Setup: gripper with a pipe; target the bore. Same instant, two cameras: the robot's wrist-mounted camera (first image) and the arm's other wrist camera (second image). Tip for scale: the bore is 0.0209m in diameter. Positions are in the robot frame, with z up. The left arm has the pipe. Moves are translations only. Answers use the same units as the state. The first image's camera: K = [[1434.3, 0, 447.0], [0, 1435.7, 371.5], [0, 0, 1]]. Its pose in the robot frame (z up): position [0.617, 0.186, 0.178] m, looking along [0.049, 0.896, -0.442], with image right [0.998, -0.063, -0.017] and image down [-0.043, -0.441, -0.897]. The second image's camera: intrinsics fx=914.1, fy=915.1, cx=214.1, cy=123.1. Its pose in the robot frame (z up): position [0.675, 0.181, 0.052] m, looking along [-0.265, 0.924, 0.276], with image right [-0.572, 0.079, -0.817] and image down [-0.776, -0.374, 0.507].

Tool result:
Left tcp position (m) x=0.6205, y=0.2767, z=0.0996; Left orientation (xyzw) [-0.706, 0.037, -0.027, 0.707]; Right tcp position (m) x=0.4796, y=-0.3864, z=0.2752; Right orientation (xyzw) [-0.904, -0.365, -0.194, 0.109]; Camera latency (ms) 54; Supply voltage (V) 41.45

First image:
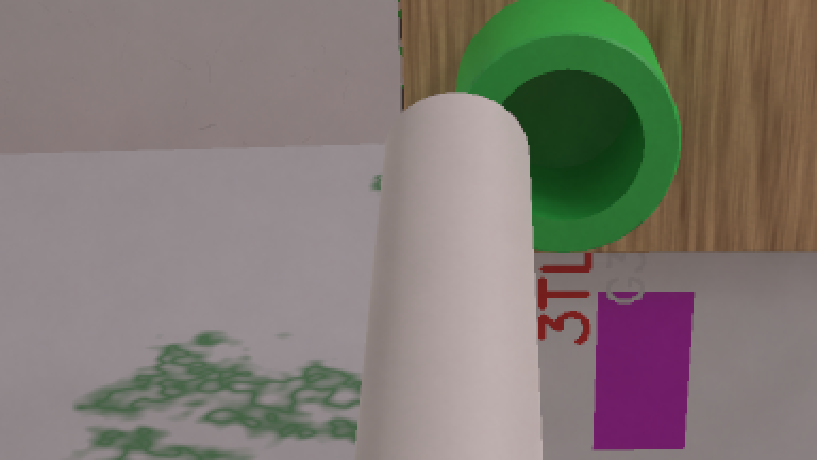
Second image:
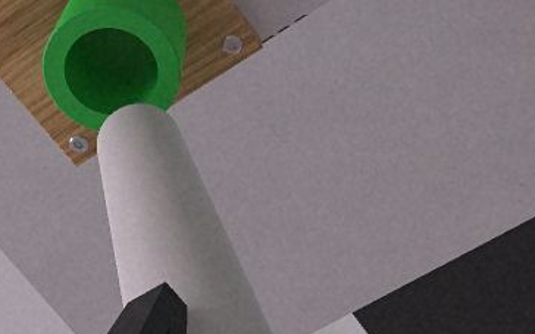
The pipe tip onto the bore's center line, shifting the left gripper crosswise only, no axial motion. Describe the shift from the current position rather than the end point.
x=0.0143, y=-0.0013, z=-0.0019
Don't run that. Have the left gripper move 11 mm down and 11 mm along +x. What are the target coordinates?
x=0.6315, y=0.2767, z=0.0886
